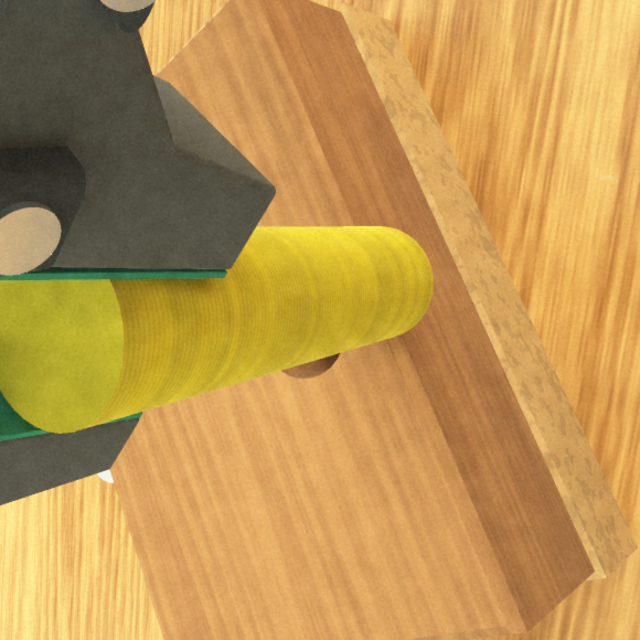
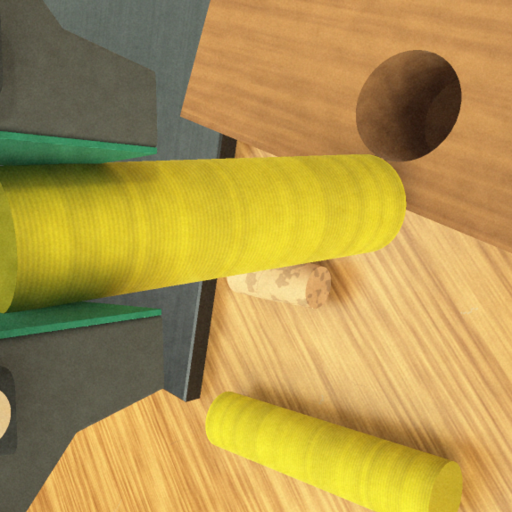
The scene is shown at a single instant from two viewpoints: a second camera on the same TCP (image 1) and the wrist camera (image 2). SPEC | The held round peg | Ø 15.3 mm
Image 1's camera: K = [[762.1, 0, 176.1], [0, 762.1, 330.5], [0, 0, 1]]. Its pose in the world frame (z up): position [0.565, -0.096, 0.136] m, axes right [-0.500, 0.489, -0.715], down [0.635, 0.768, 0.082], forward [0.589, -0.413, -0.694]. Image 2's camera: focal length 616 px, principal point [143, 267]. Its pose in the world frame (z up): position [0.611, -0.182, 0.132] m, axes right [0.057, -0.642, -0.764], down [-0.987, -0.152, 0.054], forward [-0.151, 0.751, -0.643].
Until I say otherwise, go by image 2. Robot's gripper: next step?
Tilt the held round peg's rear end 5.4° toward the top of the picture and 5.7° to the near side, pivoting on its tip. Move the held round peg 15.1 mm toward the top of the picture and 3.2 mm to the near side. Then slide it straight in.
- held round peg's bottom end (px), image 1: [377, 283]
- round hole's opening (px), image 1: [299, 325]
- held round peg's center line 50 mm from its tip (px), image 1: [137, 318]
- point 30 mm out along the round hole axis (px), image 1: [153, 344]
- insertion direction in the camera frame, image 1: [0.71, -0.08, 0.69]
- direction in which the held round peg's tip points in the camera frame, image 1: [0.61, -0.11, 0.78]
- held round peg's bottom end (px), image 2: [361, 204]
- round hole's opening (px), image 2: [405, 106]
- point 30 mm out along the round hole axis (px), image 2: [278, 77]
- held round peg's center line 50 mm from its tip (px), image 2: [76, 232]
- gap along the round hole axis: 1.2 mm
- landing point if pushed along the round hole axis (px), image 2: [365, 204]
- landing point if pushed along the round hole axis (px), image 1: [381, 282]
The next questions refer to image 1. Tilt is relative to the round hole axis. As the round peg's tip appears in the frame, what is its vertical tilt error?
Tip tilted up
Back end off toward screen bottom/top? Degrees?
Toward screen bottom, 2.1°
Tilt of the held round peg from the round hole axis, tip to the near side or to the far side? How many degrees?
far side, 7.6°
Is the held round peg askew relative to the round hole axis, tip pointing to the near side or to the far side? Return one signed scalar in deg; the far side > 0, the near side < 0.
7.6
